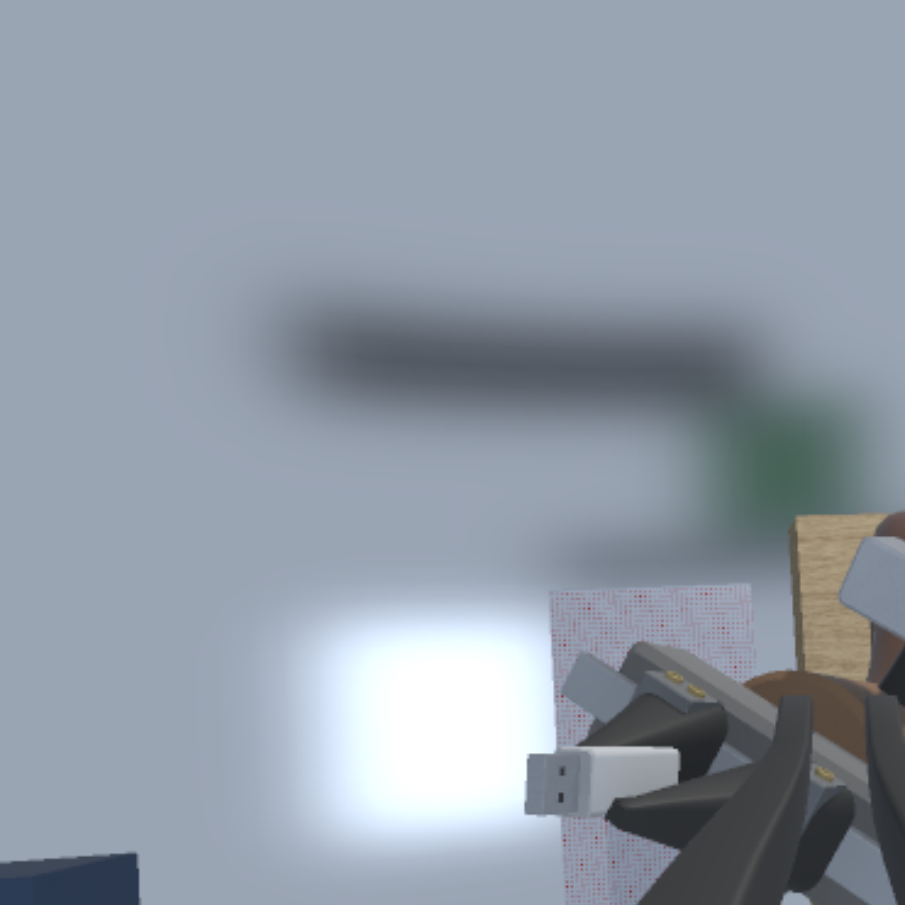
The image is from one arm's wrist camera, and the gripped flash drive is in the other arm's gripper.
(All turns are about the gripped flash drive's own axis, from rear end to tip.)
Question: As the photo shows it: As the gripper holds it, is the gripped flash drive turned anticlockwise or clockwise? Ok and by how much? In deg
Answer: 28 deg anticlockwise

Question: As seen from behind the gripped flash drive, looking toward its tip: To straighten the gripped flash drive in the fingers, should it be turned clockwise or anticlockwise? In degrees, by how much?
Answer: 28 deg anticlockwise

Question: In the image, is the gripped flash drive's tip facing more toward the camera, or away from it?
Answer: Toward
